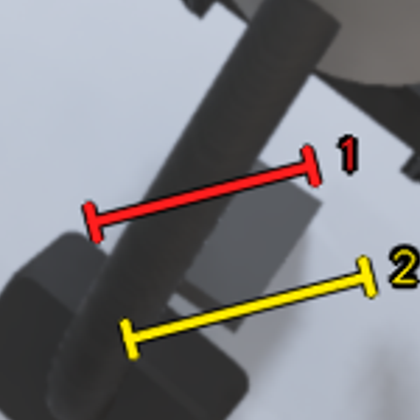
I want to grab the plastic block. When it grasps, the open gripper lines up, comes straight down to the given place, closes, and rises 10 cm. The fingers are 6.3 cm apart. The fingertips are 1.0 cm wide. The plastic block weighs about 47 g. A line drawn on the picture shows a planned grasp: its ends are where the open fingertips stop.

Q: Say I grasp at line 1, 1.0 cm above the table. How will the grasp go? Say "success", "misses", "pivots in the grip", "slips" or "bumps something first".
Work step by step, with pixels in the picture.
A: Open fingertips: (92, 222) and (311, 166)
Way in: clear.
The fingers overlap it by 3.0 cm from their tips.
They meet a corner or a slope.
That's too steep for friction to hold.
Answer: slips
